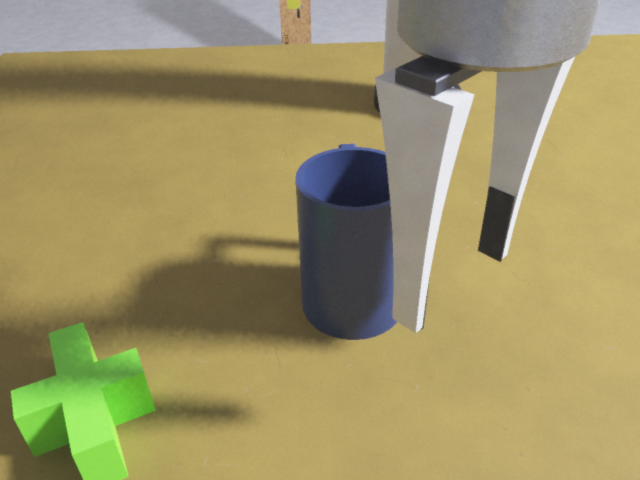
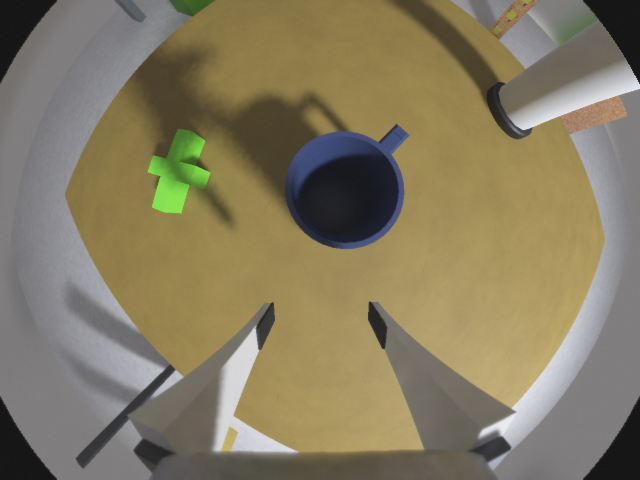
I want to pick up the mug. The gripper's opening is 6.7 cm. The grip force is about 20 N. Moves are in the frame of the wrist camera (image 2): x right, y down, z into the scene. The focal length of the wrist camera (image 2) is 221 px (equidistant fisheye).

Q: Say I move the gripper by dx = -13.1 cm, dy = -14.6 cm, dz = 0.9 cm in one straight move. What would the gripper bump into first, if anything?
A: The mug

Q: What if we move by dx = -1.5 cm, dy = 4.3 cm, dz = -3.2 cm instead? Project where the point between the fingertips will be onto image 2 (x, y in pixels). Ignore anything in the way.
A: (298, 387)

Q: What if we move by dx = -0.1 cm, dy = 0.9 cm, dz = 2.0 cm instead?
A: (320, 314)

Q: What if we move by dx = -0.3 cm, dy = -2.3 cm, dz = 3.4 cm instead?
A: (317, 272)

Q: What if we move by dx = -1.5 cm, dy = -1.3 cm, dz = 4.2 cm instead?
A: (304, 283)

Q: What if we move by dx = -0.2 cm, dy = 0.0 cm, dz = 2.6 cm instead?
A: (318, 301)

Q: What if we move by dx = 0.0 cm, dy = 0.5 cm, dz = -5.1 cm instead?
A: (322, 353)

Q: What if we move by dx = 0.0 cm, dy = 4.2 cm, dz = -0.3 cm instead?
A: (321, 364)

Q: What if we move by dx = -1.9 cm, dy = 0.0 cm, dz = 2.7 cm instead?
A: (297, 301)
